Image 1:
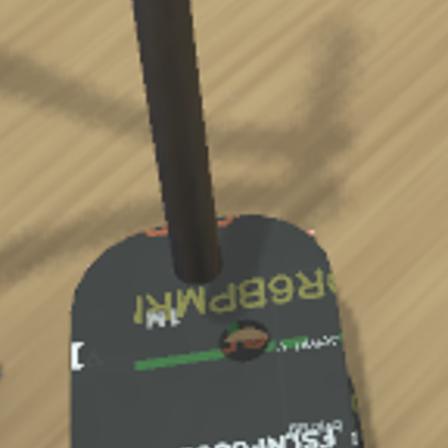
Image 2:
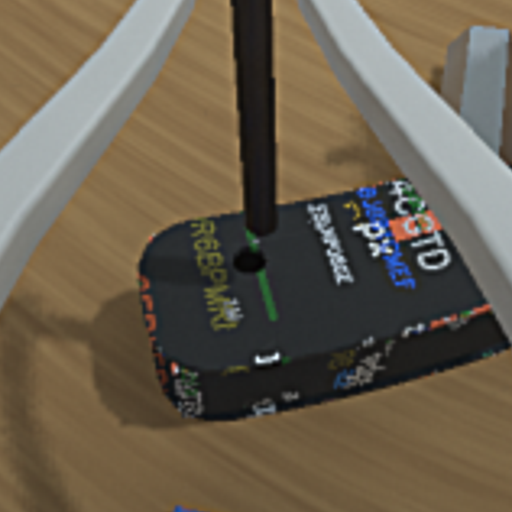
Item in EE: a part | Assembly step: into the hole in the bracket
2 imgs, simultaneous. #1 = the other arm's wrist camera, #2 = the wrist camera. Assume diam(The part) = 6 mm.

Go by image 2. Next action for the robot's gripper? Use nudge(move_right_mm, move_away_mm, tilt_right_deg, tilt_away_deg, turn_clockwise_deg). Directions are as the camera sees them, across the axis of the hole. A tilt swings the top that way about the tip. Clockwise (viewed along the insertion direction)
nudge(-2.2, 2.4, 2, -5, 0)
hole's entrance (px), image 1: (244, 340)
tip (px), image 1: (198, 266)
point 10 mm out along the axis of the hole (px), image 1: (231, 294)
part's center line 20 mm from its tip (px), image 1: (181, 151)
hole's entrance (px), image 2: (249, 260)
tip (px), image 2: (261, 223)
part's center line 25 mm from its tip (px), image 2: (257, 135)
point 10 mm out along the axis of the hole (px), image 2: (249, 236)
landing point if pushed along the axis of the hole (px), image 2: (260, 270)
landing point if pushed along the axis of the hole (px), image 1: (223, 353)
